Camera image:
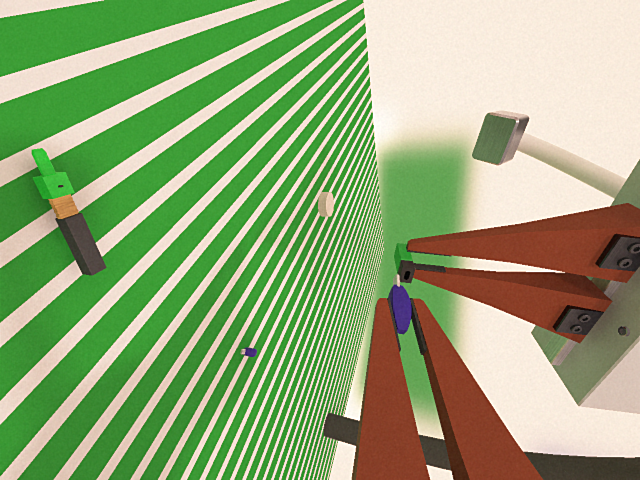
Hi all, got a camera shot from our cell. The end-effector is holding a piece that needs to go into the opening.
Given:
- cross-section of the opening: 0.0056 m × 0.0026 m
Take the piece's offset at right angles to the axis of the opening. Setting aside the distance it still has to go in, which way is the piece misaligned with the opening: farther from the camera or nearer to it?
Nearer

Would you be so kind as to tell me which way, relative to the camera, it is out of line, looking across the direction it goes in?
Toward the camera

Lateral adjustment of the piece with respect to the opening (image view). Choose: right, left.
Right

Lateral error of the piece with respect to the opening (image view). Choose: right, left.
Left

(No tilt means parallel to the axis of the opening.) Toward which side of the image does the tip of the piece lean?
Right

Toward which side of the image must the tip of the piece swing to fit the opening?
Left

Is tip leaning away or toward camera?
toward

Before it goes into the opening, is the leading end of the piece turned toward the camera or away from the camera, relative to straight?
toward
